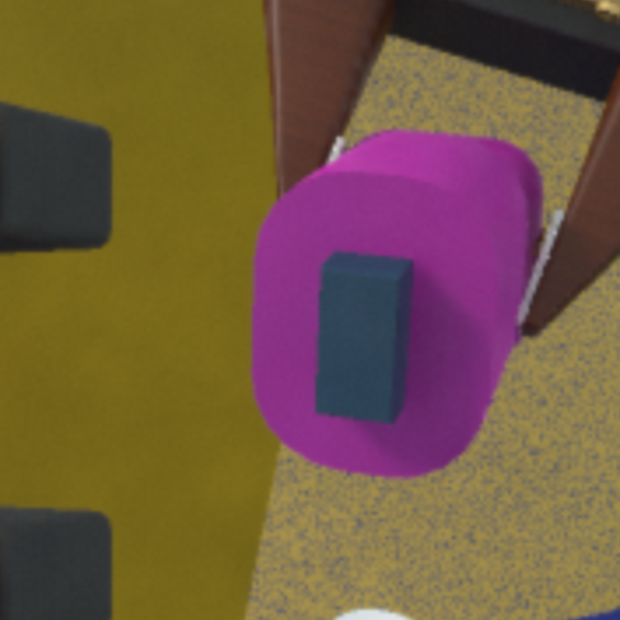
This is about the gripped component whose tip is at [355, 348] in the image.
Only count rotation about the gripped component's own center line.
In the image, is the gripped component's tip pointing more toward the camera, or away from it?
Toward

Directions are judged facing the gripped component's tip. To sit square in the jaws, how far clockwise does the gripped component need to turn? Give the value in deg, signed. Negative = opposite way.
13

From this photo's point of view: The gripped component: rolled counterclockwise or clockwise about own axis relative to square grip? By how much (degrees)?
13° counterclockwise

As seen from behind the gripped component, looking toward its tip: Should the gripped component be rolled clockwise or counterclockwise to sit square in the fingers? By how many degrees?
13° counterclockwise
